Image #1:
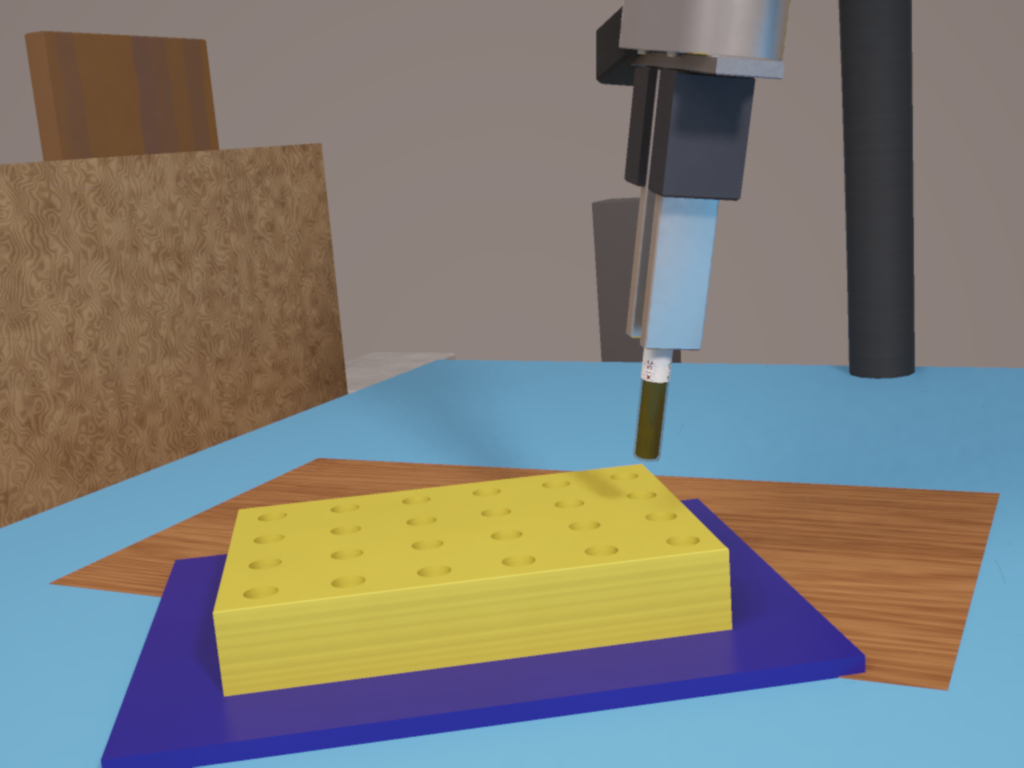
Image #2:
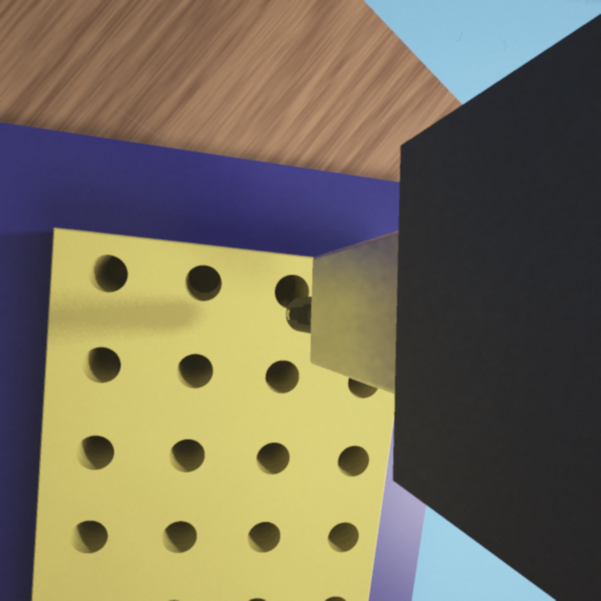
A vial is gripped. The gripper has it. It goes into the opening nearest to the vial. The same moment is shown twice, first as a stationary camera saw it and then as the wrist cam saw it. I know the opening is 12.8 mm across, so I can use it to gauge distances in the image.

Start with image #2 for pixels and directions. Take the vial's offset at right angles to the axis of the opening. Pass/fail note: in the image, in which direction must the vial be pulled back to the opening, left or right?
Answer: Right

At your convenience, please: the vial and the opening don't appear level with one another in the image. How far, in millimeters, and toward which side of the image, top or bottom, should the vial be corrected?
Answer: Toward the top, 4.5 mm

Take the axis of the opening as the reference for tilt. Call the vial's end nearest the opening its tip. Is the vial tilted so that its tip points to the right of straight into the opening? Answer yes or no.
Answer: no

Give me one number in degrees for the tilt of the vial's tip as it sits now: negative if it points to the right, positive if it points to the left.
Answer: +6°

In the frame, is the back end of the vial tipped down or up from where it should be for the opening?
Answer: up

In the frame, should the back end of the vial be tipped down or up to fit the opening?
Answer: down

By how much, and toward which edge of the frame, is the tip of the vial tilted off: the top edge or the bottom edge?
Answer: 7° toward the bottom edge
